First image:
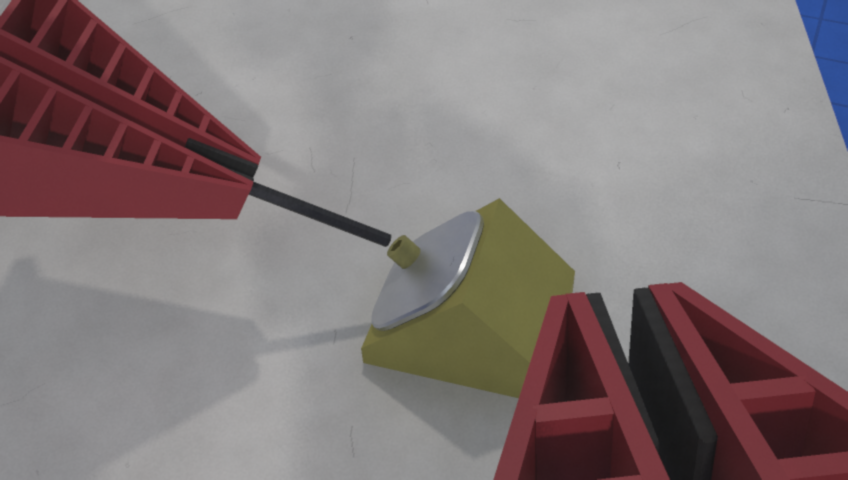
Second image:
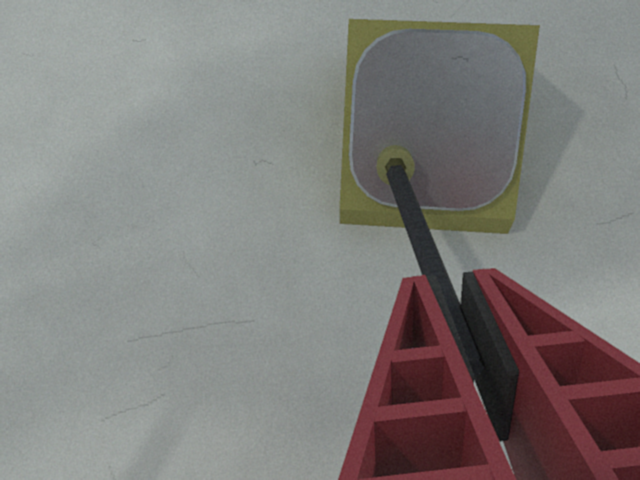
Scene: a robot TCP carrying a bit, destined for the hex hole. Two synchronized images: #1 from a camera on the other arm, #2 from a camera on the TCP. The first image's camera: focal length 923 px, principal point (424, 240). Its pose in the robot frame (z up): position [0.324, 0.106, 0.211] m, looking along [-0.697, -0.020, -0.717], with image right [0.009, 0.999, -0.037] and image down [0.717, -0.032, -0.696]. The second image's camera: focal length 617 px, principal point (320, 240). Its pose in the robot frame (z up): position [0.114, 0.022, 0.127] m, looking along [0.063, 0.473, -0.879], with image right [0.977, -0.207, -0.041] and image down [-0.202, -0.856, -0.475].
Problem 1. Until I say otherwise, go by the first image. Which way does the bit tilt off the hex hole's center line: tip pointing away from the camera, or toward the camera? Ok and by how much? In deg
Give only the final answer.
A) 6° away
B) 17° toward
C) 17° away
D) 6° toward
D
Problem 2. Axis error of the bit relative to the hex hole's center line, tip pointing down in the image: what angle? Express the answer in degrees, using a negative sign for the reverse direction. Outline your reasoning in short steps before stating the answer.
Tip at (389, 241)
30 mm back along its center line: (290, 203)
If it were straight, that would be at (311, 172)
The difference has a component of 37.3 px down in the image
At about 3.63 px/mm, that's 37.3 / 3.63 = 10.3 mm
Its tail end leans asin(10.3 / 30) = 20° that way, so its tip points up in the image
Answer: -20
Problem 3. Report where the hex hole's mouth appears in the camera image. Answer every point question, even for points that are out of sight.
(396, 245)
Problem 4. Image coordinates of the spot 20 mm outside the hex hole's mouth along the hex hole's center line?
(345, 200)
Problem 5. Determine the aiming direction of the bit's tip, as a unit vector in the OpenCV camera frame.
[0.90, 0.35, 0.25]
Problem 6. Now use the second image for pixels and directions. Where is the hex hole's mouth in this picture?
(395, 167)
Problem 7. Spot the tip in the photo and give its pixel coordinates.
(395, 172)
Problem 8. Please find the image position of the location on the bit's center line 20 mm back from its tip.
(416, 225)
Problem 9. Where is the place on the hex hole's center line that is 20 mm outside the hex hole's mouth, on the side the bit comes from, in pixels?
(398, 185)
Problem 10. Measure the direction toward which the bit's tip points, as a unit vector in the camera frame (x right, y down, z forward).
[-0.08, -0.56, 0.82]
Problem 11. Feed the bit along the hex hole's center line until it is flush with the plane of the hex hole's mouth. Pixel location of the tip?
(395, 170)
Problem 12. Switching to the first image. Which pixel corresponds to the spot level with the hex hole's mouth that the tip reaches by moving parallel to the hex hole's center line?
(395, 246)
